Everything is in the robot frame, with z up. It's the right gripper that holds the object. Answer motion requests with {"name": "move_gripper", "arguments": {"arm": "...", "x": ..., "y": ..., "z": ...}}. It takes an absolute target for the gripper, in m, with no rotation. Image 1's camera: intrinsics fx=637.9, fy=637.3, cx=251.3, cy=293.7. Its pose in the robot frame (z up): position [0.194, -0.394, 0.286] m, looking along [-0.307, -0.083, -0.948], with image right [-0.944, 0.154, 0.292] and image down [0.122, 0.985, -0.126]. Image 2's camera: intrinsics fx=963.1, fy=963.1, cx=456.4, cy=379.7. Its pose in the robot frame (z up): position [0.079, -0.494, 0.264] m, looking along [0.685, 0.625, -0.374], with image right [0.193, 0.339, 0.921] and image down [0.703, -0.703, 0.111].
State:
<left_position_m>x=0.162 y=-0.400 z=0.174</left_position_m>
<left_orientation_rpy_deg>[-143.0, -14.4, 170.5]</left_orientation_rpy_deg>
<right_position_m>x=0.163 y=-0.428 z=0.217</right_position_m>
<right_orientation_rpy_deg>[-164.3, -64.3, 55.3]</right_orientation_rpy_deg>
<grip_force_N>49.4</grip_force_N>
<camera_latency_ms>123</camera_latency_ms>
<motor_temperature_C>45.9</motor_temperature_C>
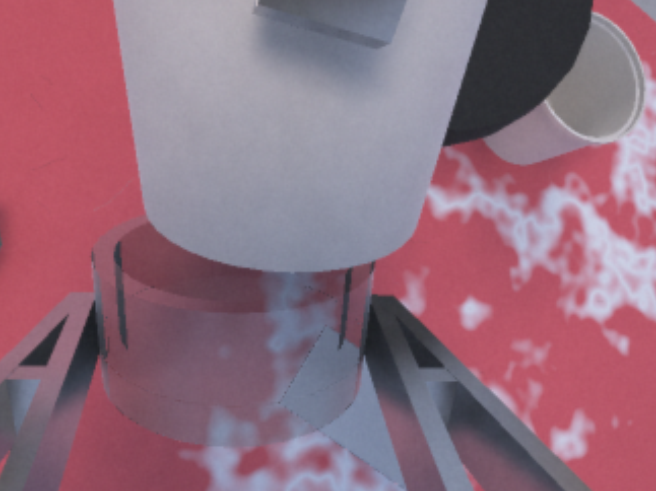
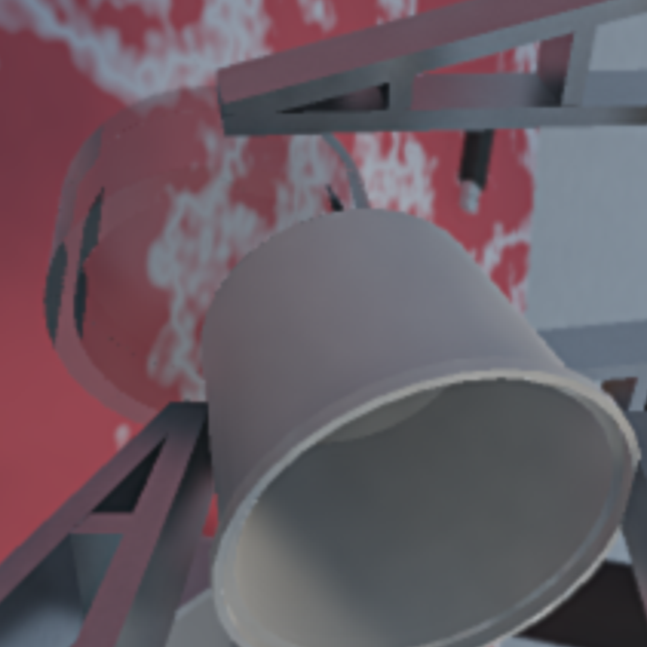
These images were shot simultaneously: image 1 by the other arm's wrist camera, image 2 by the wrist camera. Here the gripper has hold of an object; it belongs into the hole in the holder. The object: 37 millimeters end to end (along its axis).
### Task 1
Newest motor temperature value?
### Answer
45.9 C
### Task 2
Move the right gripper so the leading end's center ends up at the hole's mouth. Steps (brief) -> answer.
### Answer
Now at x=0.163 y=-0.428 z=0.217
Move by x=0.001 y=0.002 z=-0.022
x: 0.163 + 0.001 = 0.164
y: -0.428 + 0.002 = -0.426
z: 0.217 - 0.022 = 0.195
Final answer: {"name": "move_gripper", "arguments": {"arm": "right", "x": 0.164, "y": -0.426, "z": 0.195}}
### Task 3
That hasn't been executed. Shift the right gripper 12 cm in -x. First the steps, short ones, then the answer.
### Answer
Now at x=0.163 y=-0.428 z=0.217
Move by x=-0.120 y=0.000 z=0.000
x: 0.163 - 0.120 = 0.043
y: -0.428 + 0.000 = -0.428
z: 0.217 + 0.000 = 0.217
Final answer: {"name": "move_gripper", "arguments": {"arm": "right", "x": 0.043, "y": -0.428, "z": 0.217}}
